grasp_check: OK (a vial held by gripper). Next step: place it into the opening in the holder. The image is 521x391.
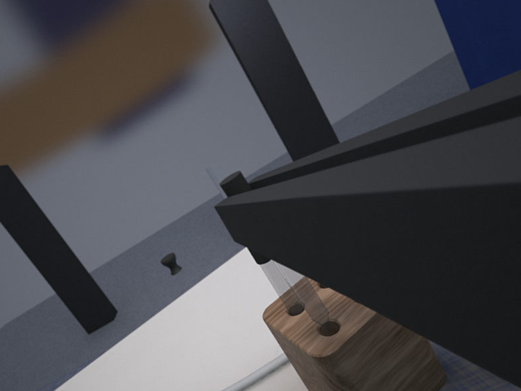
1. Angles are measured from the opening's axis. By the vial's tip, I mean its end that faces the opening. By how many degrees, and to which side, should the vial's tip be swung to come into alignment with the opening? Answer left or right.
2 degrees, left
